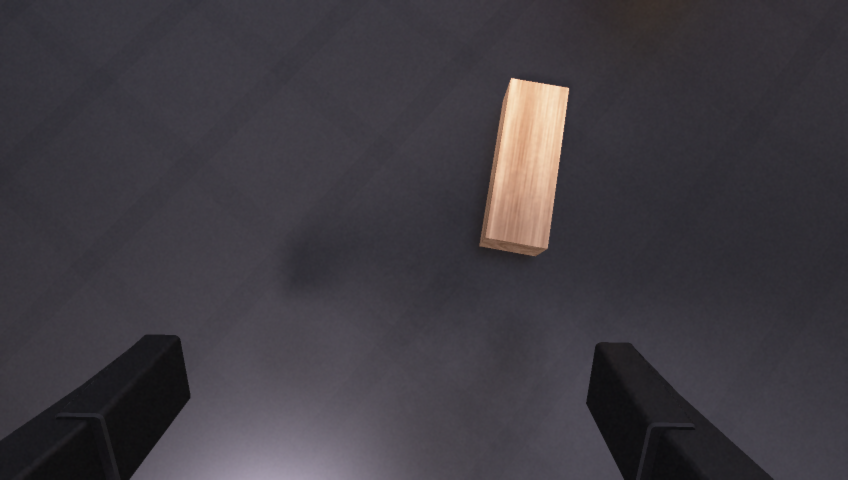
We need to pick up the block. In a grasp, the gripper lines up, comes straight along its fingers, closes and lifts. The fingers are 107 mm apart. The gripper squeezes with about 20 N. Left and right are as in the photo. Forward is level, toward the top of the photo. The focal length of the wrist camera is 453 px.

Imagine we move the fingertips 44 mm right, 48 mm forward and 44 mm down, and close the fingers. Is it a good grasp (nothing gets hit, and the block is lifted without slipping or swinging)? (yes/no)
yes

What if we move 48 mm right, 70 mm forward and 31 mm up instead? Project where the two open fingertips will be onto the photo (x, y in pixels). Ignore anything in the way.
[361, 60] and [829, 68]

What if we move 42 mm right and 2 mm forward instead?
[343, 360] and [745, 367]

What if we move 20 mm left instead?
[109, 367] and [513, 374]

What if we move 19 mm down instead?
[217, 362] and [567, 367]

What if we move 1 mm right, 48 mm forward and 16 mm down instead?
[228, 207] and [563, 213]

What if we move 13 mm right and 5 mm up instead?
[228, 369] and [650, 376]
